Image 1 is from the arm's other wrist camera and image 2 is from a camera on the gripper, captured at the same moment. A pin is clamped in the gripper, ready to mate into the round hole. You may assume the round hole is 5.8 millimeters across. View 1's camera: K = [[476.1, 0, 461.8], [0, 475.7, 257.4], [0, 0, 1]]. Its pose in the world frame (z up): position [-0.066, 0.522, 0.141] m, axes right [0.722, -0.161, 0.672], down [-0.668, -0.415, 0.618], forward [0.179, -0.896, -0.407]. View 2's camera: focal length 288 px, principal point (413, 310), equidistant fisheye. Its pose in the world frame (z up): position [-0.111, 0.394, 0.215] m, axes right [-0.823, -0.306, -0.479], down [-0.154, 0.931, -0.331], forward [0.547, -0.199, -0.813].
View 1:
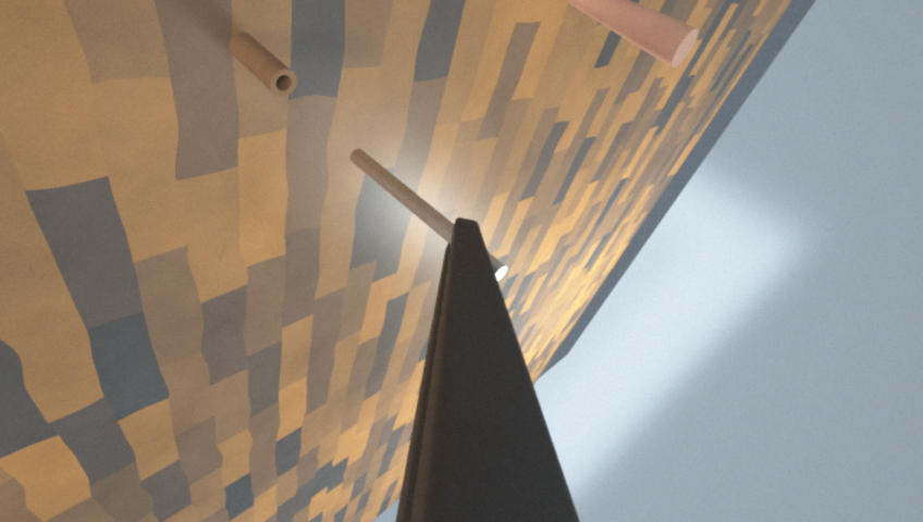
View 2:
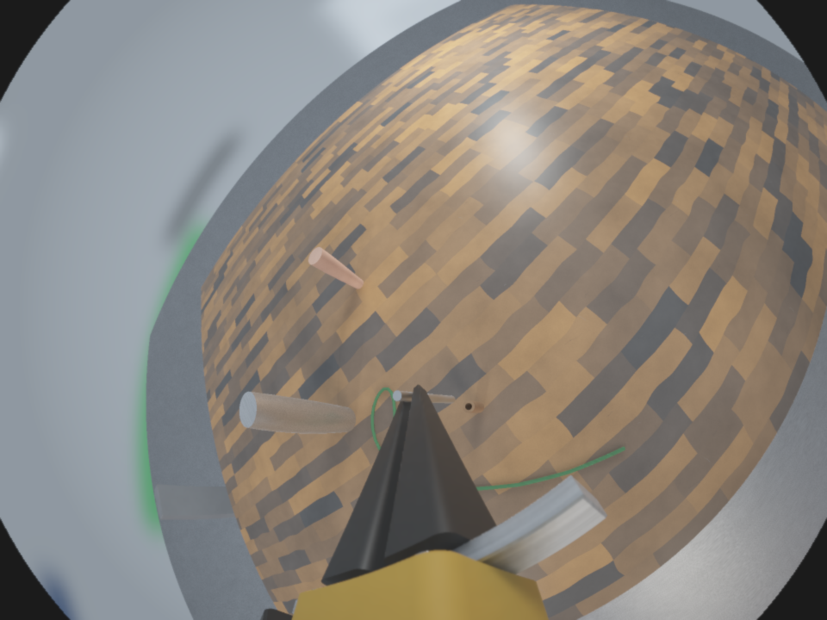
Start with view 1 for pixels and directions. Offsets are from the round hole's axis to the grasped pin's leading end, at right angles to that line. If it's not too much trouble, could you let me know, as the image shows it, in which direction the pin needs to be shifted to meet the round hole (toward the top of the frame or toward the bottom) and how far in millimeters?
Toward the top of the frame, 1.6 mm
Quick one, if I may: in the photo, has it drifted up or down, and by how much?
Down, 1.6 mm
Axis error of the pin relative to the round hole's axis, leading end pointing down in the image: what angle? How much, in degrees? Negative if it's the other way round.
+2
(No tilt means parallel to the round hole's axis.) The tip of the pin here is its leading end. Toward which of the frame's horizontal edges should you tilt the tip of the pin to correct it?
Toward the top edge
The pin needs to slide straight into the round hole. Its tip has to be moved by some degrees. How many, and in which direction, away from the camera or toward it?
2 degrees, toward the camera.
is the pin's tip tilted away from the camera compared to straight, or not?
yes
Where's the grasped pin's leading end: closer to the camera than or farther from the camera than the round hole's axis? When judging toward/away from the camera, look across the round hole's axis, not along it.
farther
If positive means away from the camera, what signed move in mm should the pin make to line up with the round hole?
-3.5 mm
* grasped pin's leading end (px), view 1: (356, 155)
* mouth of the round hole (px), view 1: (283, 83)
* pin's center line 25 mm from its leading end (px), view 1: (406, 196)
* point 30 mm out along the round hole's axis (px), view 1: (332, 126)
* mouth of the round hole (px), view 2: (468, 406)
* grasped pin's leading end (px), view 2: (451, 399)
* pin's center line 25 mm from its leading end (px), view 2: (434, 398)
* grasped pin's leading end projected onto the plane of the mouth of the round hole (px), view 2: (471, 402)
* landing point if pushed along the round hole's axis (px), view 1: (287, 92)
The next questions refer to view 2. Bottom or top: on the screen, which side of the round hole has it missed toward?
top
